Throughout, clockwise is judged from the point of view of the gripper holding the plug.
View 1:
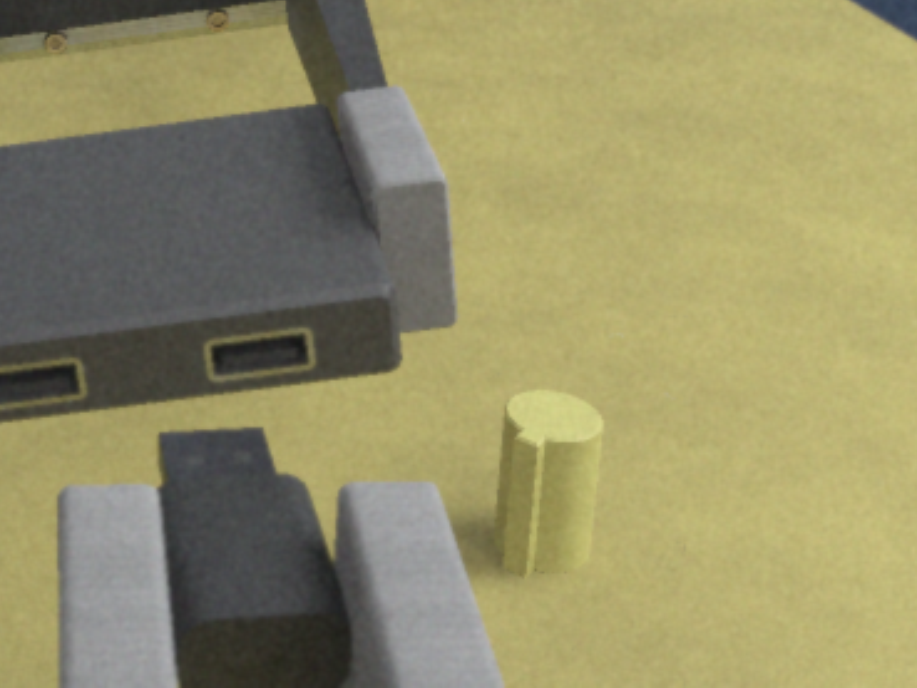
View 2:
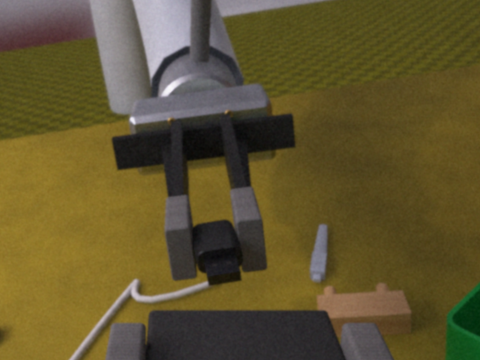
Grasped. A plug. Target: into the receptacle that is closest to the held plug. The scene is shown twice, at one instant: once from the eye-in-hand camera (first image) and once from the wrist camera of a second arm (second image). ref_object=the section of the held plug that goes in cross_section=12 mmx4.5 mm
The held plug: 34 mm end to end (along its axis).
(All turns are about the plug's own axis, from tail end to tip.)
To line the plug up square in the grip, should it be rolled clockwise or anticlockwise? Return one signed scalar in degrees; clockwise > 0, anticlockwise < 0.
0
